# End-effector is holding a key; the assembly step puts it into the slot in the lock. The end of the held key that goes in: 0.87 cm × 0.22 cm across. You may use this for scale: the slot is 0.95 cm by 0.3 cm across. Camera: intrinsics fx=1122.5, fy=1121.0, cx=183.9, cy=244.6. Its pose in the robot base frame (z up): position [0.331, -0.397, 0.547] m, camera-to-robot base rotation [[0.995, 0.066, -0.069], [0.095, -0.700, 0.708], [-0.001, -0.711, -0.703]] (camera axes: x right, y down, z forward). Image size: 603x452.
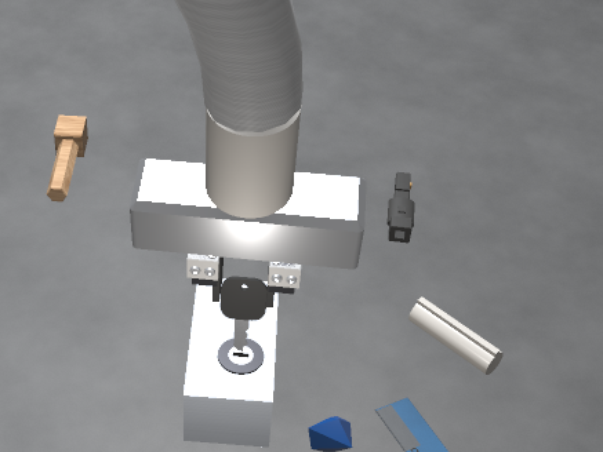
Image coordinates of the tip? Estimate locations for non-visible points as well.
(240, 349)

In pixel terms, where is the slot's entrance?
(240, 354)

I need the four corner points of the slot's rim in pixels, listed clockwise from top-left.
(233, 352), (249, 353), (248, 357), (232, 356)

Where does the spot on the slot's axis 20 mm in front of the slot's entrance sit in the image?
(242, 332)

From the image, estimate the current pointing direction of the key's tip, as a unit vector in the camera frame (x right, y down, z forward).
[-0.03, 0.90, 0.44]

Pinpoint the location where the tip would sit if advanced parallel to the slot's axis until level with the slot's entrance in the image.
(240, 351)

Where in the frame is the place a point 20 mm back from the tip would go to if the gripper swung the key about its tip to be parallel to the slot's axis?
(241, 327)

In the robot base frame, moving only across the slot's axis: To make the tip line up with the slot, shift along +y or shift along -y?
-y

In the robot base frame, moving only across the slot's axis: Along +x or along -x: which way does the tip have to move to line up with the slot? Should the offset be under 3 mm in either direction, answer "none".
none

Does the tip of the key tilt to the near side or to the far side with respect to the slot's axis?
Near side

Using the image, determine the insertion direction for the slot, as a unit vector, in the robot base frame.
[0.00, 0.00, -1.00]

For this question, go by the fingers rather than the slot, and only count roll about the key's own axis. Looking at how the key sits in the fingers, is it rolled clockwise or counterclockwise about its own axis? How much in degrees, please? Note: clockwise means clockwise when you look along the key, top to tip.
Can't tell exactly from this view: somewhere between 26° clockwise and 3° counterclockwise. A closer look or another angle would help.

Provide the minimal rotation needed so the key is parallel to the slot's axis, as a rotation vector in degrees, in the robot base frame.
[19, 0, 0]

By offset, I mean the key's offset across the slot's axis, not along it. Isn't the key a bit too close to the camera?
No

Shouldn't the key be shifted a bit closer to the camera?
Yes

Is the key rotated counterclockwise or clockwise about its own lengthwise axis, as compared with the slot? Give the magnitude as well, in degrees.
Unclear from this view: somewhere between 8° clockwise and 21° counterclockwise. A closer look or another angle would help.
